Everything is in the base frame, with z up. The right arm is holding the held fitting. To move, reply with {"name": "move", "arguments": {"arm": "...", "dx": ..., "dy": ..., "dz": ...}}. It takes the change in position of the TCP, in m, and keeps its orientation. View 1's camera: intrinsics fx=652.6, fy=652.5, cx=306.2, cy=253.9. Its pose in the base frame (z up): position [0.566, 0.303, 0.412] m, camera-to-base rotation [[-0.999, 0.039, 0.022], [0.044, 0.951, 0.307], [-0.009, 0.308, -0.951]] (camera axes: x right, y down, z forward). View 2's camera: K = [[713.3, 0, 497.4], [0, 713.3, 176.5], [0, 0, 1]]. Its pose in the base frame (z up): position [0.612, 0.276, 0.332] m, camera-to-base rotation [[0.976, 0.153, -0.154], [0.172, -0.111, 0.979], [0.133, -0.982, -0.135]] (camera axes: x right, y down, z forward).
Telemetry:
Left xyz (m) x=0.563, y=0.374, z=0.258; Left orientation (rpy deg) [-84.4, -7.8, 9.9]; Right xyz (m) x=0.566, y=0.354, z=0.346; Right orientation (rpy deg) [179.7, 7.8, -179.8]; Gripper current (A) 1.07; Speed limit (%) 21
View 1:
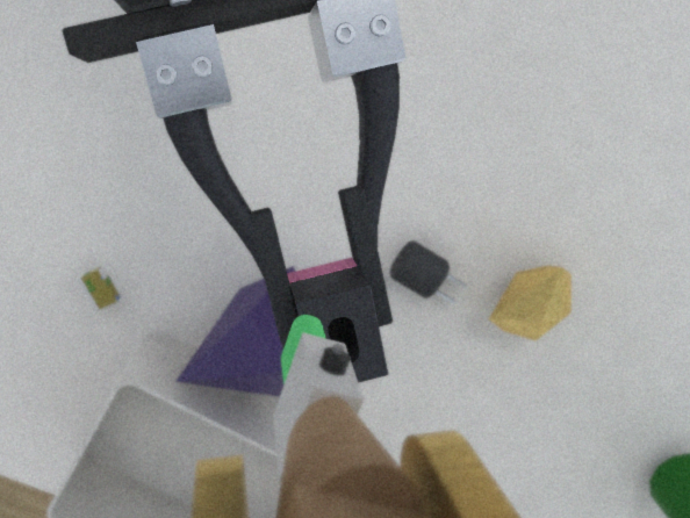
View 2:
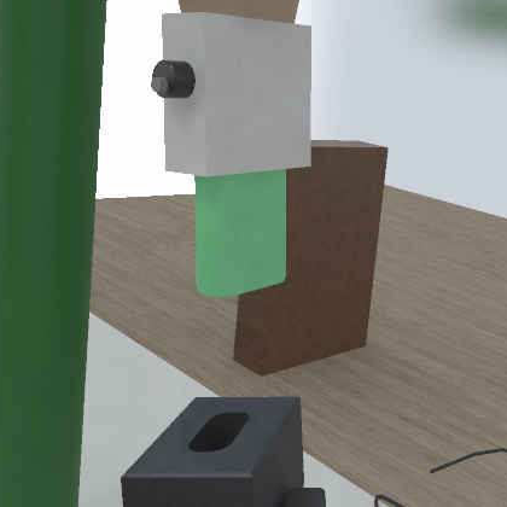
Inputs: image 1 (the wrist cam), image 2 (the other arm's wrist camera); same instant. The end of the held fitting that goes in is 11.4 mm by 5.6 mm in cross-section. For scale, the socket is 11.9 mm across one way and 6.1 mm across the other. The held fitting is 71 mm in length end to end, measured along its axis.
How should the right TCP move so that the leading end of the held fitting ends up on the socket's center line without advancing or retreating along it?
{"name": "move", "arguments": {"arm": "right", "dx": -0.012, "dy": 0.012, "dz": -0.001}}
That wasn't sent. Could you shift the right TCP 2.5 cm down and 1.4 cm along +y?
{"name": "move", "arguments": {"arm": "right", "dx": 0.000, "dy": 0.014, "dz": -0.025}}
